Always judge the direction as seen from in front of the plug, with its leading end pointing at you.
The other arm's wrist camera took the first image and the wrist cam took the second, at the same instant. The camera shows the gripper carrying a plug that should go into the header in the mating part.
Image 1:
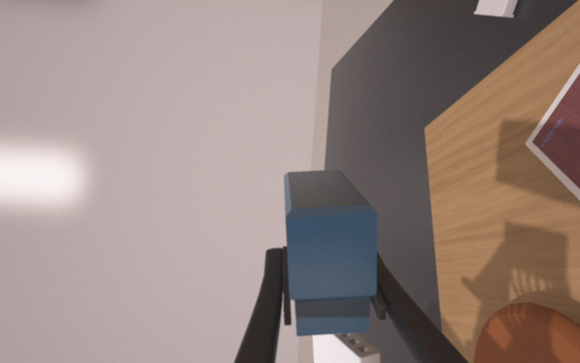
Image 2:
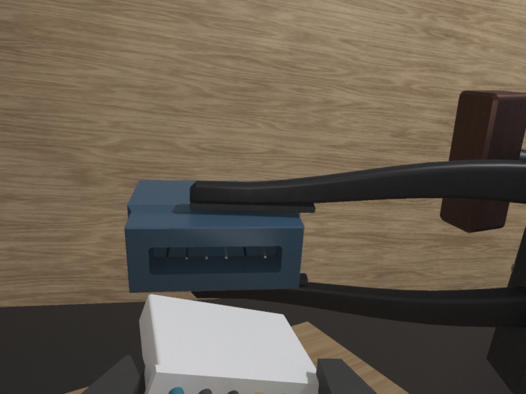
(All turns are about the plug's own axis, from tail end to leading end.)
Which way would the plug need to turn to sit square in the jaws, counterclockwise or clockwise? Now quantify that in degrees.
19° clockwise

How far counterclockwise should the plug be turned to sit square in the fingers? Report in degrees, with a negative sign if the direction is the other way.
-19

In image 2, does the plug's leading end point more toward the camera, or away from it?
away
